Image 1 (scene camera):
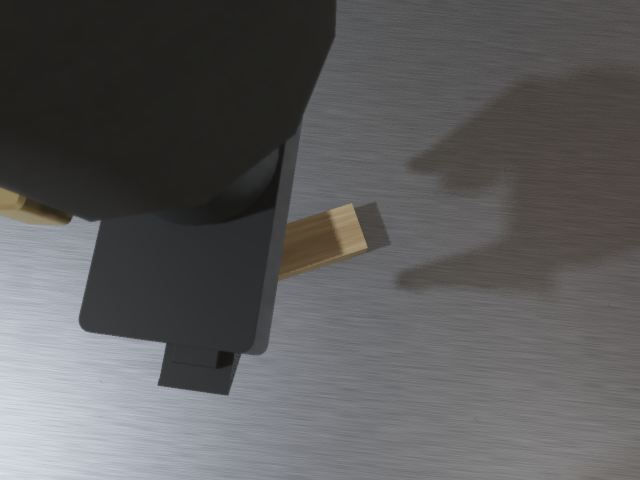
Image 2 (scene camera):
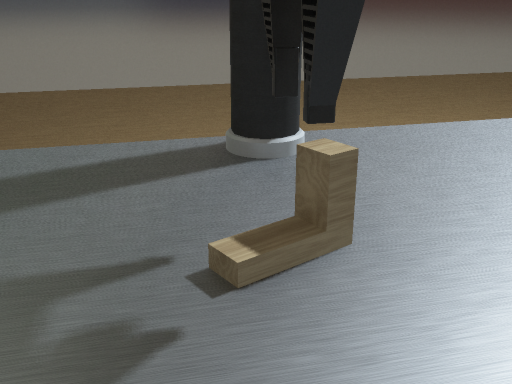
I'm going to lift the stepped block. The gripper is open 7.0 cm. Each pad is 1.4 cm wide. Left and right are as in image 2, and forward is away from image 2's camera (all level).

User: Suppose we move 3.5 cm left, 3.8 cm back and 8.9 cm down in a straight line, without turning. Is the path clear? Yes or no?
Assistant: Yes
